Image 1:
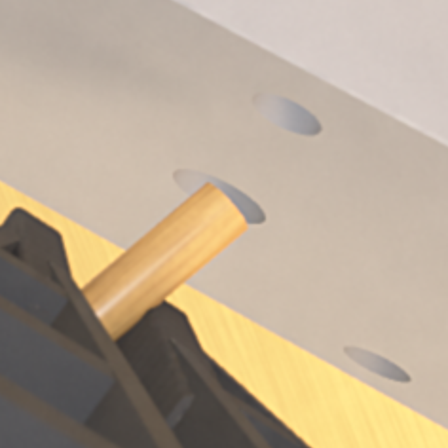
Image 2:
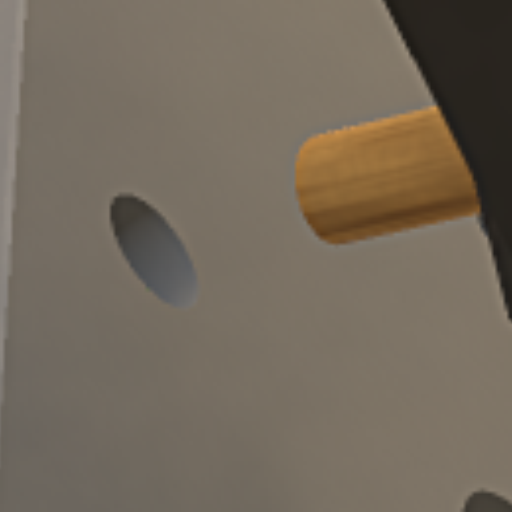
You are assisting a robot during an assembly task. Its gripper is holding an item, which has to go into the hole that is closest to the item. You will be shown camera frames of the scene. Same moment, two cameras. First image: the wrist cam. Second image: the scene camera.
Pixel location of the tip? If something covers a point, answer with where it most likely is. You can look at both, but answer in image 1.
[226, 205]

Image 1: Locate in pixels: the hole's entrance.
[286, 114]

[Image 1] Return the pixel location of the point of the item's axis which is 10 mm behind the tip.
[146, 273]

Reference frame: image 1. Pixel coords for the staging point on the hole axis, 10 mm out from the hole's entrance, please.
[238, 203]

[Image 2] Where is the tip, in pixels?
[328, 190]

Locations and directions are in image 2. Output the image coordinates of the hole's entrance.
[154, 251]

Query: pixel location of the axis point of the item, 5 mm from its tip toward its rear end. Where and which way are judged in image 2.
[407, 171]

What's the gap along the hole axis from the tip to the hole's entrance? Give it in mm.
9.9 mm

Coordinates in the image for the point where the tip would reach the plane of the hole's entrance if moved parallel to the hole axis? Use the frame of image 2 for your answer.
[185, 286]

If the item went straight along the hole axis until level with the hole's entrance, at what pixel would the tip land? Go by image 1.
[273, 119]

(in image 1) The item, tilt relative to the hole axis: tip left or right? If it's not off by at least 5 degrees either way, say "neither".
Right

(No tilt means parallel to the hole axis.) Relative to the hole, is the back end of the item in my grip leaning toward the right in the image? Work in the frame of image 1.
No

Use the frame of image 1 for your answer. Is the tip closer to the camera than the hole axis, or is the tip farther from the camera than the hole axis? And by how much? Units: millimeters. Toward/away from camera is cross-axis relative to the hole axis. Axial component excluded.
2.4 mm farther

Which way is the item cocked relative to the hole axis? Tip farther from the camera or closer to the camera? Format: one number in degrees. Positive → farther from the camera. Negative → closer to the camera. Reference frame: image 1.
-6.2

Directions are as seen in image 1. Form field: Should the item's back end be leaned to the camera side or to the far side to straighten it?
The back end should be leaned 6.2° to the camera side.

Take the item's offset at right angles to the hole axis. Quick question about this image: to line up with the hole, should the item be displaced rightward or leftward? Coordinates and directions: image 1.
It should be displaced rightward.
